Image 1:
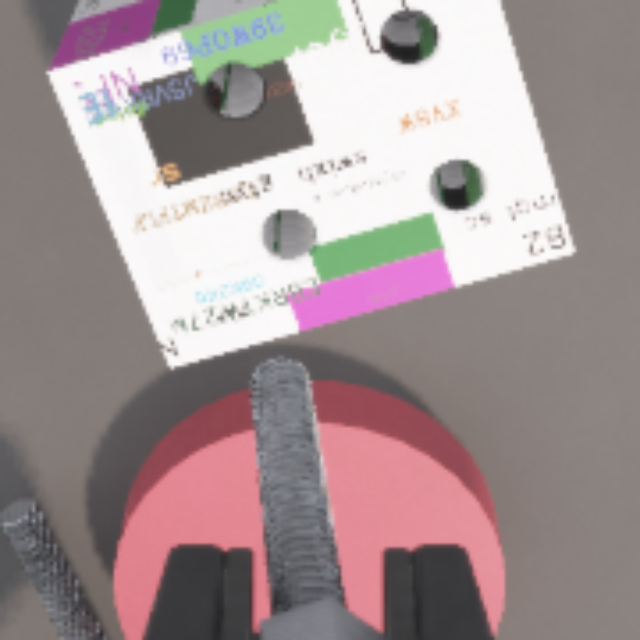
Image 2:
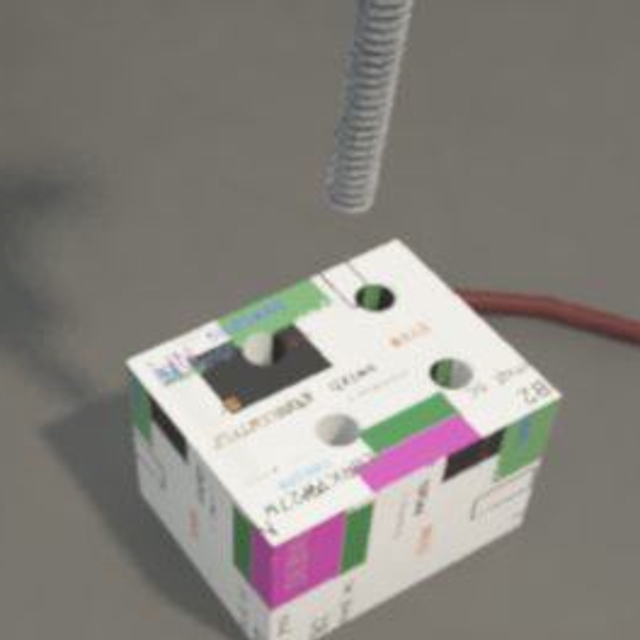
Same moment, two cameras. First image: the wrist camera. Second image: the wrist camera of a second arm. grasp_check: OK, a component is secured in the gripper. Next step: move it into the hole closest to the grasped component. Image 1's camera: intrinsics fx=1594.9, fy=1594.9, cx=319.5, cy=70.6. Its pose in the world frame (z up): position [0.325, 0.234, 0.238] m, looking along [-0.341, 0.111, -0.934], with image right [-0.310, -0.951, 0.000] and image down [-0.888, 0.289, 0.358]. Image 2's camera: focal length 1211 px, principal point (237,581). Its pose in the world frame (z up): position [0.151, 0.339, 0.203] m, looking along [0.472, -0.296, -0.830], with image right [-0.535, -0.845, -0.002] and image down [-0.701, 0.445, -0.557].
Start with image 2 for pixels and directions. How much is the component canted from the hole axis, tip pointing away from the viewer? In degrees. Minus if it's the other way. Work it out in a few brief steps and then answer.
If it were straight, the component would be seen about 52° from end-on
It's seen about 55° from end-on
Its back end leans 55 - 52 = 3° away from the viewer, so its tip points toward the viewer
Final answer: -3

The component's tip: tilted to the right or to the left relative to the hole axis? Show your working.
Tip at (349,199)
20 mm back along its center line: (377,45)
If it were straight, that would be at (362,48)
The difference has a component of 14.0 px to the right
At about 9.2 px/mm, that's 14.0 / 9.2 = 1.5 mm
Its back end leans asin(1.5 / 20) = 4° that way, so its tip points to the left
Final answer: Left

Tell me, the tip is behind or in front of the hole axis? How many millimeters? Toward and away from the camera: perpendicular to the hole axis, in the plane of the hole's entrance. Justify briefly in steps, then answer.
Image 2: tip at (349,199), hole at (337,428)
Image 1: tip at (280,383), hole at (288,235)
Let g be the gap along the axis, d the offset away from image 2's camera, and s the offset to the right in image 2
s ≈ -1.3 mm
In image 2 it looks 27.8 mm out along the axis: 0.66 g + 0.75 d = 27.8
In image 1 it looks 14.1 mm out along the axis: 0.45 g - 0.85 d + 0.28 s = 14.1
Solving: g = 38.4 mm, d = 3.3 mm
Final answer: 3.3 mm behind
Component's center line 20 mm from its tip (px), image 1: (295,506)
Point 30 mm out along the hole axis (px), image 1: (282,370)
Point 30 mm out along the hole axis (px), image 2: (353,271)
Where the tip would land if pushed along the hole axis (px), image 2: (330,410)
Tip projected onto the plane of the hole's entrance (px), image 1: (287,208)
